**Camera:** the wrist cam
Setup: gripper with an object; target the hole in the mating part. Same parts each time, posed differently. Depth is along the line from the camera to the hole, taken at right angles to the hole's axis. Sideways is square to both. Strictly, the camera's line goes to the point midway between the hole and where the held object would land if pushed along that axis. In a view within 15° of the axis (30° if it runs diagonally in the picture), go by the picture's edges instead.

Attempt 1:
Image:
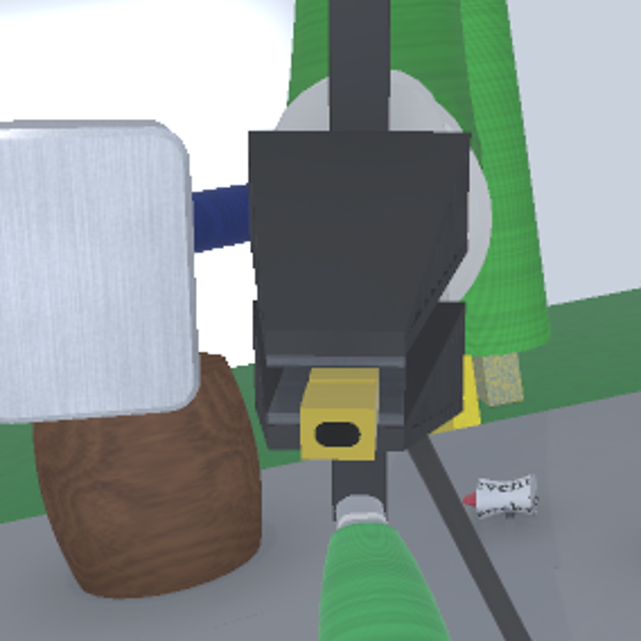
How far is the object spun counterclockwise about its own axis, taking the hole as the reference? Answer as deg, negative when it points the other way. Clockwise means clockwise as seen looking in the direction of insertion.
+1.6
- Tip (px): (358,502)
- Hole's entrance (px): (337,434)

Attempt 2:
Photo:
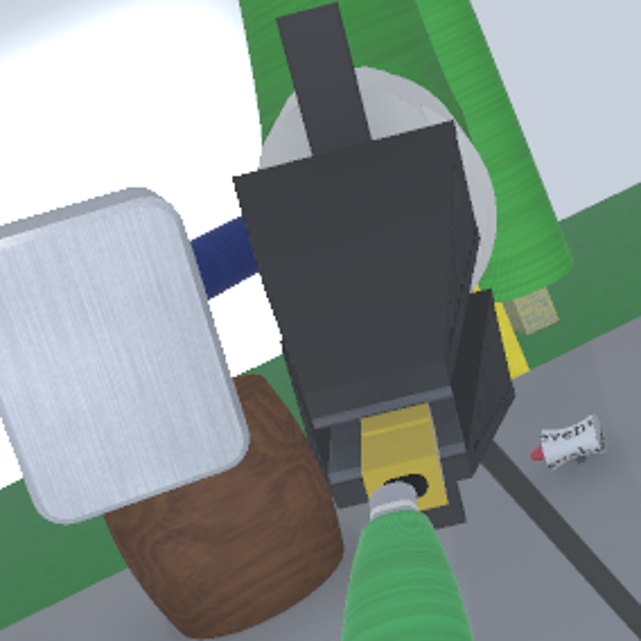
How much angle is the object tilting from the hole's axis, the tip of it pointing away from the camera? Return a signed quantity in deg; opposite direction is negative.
+0.4
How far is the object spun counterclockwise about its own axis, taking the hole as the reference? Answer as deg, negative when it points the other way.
+0.3
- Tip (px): (392,490)
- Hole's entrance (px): (404,488)

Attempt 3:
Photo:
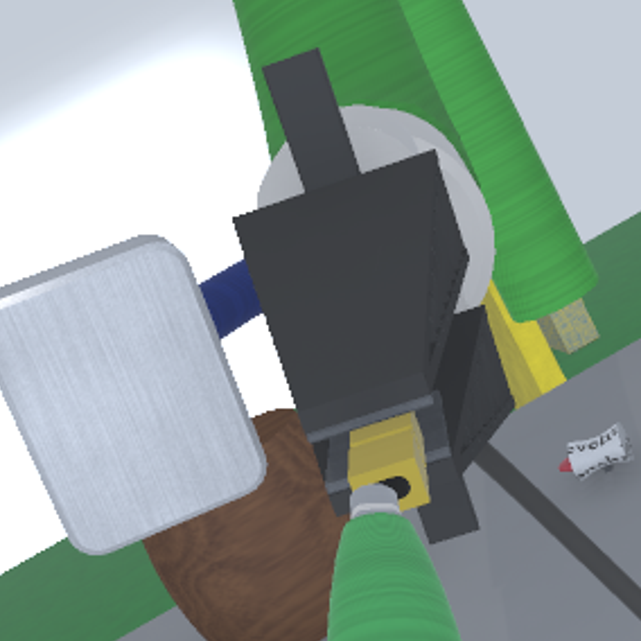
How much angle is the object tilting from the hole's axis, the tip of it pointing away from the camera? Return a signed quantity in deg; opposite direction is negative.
-1.1
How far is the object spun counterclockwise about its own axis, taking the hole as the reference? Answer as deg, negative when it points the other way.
-17.2
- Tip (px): (372,491)
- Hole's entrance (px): (389,490)

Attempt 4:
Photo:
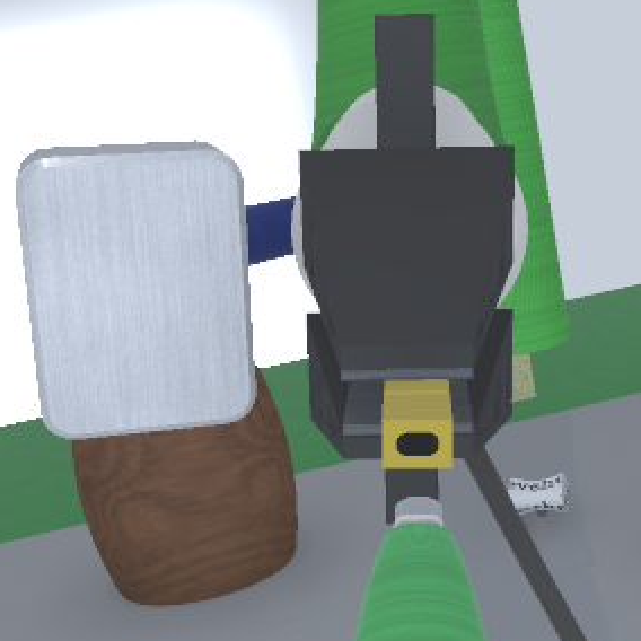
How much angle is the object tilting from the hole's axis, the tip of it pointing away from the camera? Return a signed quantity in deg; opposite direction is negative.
0.0
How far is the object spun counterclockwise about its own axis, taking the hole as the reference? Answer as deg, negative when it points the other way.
0.0
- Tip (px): (418,503)
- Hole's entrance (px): (417,444)

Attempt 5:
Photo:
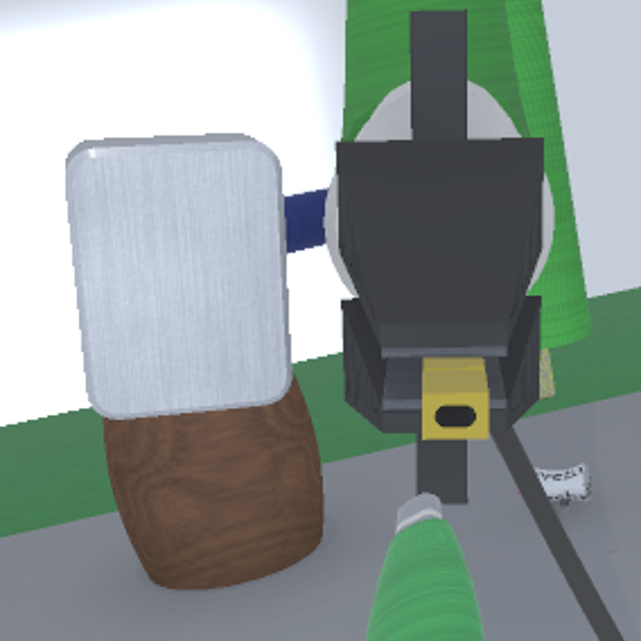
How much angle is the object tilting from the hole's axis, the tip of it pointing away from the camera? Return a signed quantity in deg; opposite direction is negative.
+0.1
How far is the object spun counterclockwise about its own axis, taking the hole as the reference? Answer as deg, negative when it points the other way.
+29.3
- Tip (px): (419,503)
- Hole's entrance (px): (455,416)

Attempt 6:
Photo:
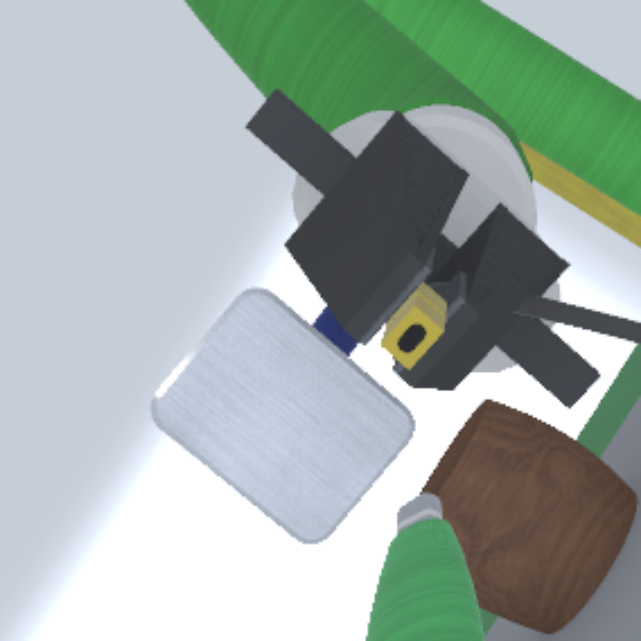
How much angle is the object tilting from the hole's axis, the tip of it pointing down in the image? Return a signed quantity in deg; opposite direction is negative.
-1.6
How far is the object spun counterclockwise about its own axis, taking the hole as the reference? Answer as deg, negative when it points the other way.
-19.2
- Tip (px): (419,503)
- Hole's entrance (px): (411,338)

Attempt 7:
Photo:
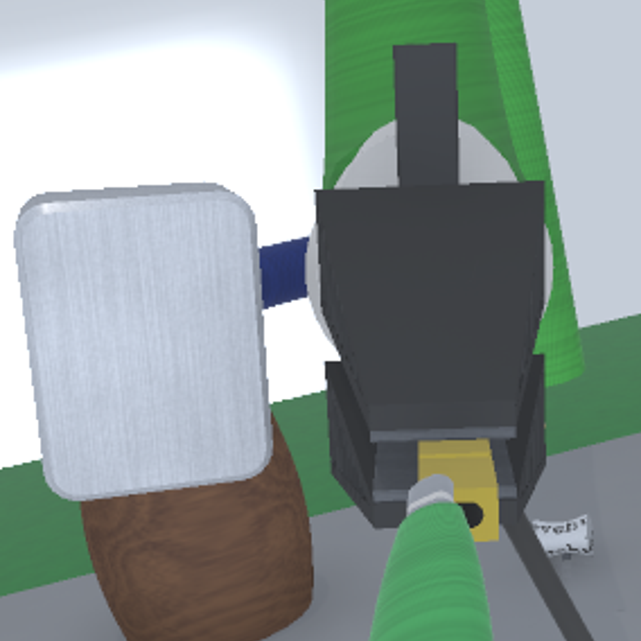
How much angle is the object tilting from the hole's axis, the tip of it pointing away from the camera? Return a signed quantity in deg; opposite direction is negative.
-3.9
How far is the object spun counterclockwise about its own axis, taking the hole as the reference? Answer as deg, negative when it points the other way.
+25.0
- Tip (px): (431,483)
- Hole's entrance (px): (459,515)

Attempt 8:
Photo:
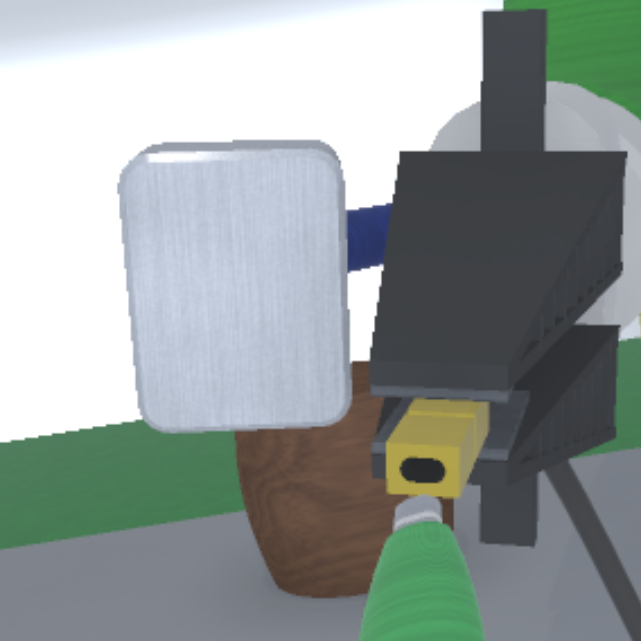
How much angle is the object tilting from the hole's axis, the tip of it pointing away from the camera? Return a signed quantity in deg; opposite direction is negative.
+5.3
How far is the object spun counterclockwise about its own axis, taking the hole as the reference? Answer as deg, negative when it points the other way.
+16.2
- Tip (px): (417,503)
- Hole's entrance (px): (422,470)
